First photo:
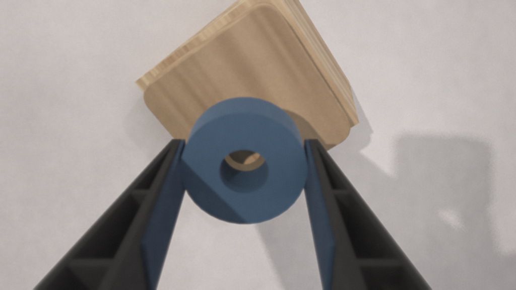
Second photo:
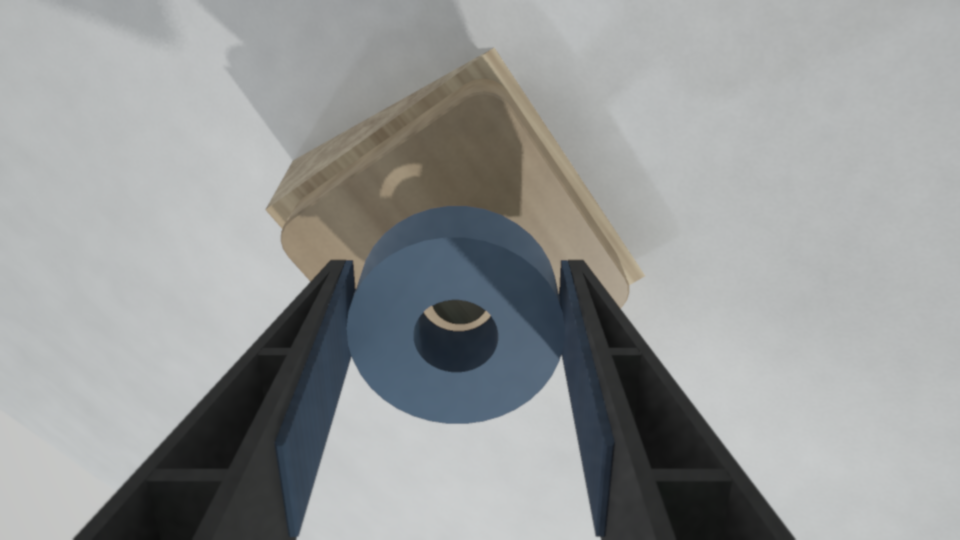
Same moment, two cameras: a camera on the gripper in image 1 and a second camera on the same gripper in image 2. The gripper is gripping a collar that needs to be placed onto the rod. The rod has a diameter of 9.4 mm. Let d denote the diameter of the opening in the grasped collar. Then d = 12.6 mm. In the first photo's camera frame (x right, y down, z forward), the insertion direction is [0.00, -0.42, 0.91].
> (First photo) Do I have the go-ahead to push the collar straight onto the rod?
Yes. It's lined up and straight, so slide it straight on.

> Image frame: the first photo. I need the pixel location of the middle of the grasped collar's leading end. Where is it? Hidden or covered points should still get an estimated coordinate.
[245, 151]

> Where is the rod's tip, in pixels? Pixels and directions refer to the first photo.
[244, 149]

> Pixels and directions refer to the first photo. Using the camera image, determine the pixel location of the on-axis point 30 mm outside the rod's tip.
[240, 209]

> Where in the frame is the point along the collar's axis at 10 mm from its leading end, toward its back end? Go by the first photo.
[244, 168]

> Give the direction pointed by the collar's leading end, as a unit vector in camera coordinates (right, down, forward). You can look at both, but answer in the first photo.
[0.00, -0.42, 0.91]

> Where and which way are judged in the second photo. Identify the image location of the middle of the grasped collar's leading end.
[458, 297]

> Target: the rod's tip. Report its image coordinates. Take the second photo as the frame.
[459, 299]

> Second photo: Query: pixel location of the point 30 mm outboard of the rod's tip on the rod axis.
[454, 414]

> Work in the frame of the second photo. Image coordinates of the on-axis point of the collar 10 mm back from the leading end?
[456, 329]

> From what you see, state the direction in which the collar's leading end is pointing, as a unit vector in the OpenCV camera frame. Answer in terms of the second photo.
[0.00, -0.44, 0.90]

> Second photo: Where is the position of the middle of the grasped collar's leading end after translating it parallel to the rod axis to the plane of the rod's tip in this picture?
[458, 297]

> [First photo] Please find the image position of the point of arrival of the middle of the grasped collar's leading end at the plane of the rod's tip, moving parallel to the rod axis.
[245, 150]
